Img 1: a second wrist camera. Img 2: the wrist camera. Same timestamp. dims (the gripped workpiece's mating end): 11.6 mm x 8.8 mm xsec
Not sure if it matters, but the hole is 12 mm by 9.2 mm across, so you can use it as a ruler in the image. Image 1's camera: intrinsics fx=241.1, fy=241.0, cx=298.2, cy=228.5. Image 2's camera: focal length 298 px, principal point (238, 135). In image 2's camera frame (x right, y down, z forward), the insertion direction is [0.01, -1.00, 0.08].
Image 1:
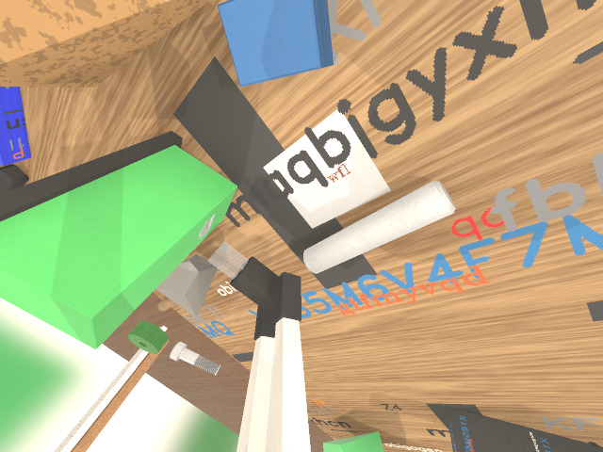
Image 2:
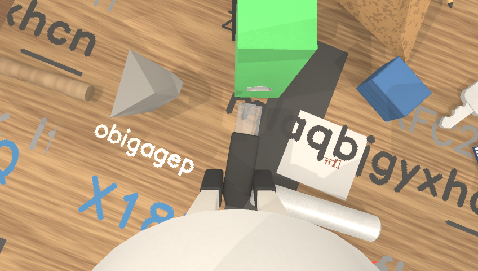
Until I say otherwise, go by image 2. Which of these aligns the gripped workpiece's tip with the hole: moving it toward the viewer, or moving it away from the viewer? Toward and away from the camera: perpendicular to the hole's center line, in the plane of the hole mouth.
away

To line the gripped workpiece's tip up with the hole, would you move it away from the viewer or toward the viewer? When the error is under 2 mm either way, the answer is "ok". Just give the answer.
away

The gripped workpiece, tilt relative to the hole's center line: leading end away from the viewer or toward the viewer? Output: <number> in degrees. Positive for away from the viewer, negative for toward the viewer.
1

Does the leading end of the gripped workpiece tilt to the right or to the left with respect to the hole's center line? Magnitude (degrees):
8° right

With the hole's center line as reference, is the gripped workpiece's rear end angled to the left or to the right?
left

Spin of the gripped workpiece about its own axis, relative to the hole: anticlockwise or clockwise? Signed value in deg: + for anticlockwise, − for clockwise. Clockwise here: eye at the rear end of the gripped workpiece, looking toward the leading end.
1
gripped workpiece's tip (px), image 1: (215, 250)
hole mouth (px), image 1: (207, 226)
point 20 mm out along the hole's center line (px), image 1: (242, 249)
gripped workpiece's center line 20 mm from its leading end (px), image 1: (248, 275)
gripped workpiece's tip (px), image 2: (250, 105)
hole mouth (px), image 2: (259, 89)
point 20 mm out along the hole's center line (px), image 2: (258, 127)
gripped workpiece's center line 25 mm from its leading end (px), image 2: (242, 154)
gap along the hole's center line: 9.7 mm
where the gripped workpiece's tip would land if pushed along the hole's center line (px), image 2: (250, 86)
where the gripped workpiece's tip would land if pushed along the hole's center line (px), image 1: (198, 239)

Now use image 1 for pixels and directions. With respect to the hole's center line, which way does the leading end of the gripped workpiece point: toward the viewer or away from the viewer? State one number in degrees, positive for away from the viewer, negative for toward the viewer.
-7

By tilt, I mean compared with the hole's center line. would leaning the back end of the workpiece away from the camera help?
no
